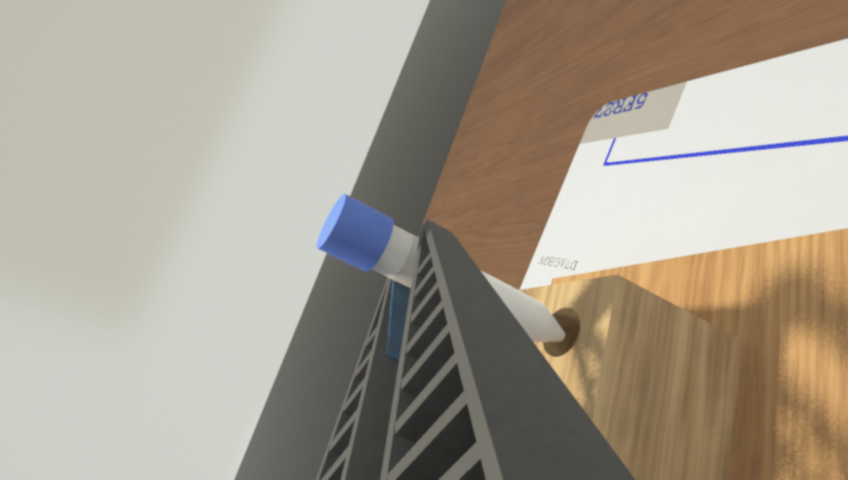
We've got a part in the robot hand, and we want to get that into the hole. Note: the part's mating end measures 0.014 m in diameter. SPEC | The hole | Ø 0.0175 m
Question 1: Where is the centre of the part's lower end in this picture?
[561, 336]
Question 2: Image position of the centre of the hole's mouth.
[560, 331]
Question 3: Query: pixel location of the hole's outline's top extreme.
[570, 307]
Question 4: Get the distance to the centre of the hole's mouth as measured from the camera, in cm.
17.8 cm
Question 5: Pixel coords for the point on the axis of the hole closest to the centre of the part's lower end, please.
[557, 330]
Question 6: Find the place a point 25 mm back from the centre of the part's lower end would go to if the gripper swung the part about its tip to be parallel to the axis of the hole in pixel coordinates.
[501, 310]
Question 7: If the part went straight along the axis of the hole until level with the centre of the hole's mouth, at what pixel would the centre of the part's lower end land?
[563, 337]
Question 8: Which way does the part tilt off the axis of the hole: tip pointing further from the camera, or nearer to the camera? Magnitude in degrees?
1° nearer
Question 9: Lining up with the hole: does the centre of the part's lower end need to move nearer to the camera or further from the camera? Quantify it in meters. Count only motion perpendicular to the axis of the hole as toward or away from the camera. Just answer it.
0.0027 m further
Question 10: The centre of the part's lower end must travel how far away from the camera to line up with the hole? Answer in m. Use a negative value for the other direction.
+0.0027
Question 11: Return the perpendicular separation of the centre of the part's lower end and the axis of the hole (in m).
0.0030
